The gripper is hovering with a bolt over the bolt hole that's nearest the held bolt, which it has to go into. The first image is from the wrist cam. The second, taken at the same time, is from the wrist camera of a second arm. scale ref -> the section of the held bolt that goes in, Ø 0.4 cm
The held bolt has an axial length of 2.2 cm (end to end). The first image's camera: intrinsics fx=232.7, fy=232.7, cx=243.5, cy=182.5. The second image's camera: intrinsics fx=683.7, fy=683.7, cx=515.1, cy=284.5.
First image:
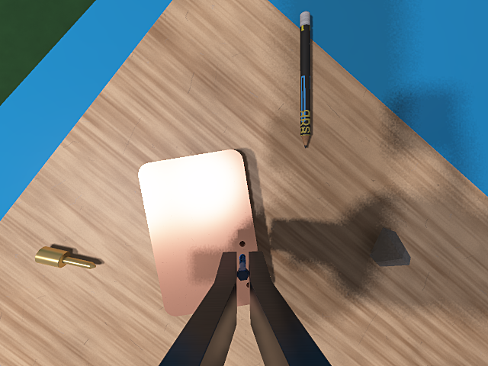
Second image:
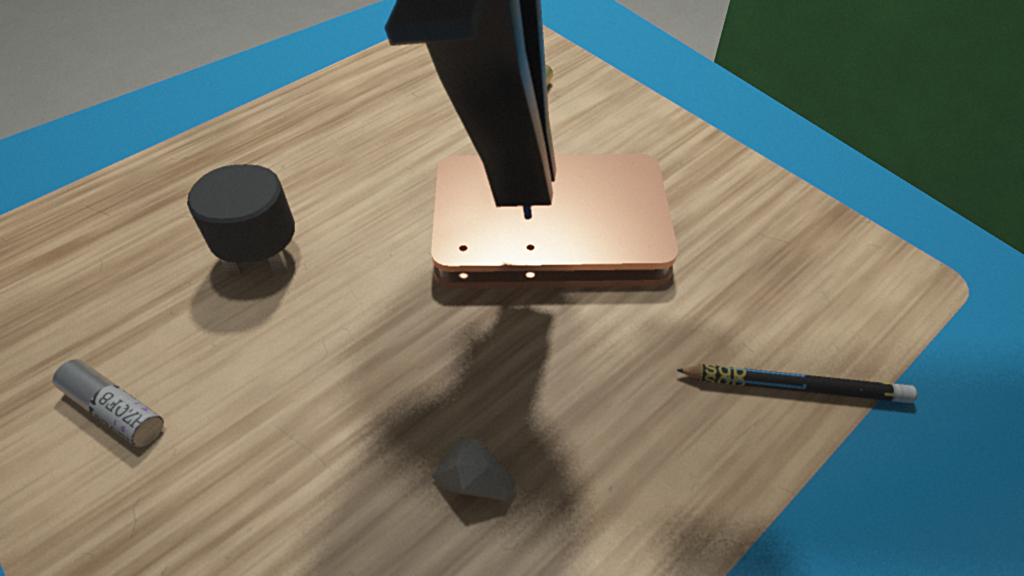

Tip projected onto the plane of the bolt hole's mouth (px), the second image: [527, 247]
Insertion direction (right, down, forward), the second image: [0.00, 0.62, 0.78]
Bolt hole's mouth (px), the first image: [242, 243]
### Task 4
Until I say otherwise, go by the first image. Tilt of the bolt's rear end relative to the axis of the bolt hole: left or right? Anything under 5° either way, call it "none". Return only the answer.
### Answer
none
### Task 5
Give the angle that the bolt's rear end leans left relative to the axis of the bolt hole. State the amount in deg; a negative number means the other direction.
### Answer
0
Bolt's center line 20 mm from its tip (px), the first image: [242, 274]
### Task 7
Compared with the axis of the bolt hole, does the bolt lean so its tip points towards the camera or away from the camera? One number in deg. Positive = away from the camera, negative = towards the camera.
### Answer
-6
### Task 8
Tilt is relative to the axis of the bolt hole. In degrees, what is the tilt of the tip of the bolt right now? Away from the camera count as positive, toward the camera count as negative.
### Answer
-6°
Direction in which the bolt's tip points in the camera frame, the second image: [0.10, 0.63, 0.77]
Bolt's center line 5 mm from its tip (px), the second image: [527, 209]
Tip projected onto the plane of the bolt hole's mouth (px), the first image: [242, 245]
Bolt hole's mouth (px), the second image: [530, 247]
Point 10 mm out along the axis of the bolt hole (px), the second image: [531, 233]
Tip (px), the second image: [528, 217]
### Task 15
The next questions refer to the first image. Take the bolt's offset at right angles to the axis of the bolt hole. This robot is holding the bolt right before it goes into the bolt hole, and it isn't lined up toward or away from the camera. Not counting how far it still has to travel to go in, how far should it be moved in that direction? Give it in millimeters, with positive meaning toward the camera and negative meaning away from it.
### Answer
+1.5 mm
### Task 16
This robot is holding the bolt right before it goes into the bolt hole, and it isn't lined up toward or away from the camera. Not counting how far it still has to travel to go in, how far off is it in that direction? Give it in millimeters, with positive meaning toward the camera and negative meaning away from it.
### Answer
-1.5 mm
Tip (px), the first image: [242, 256]
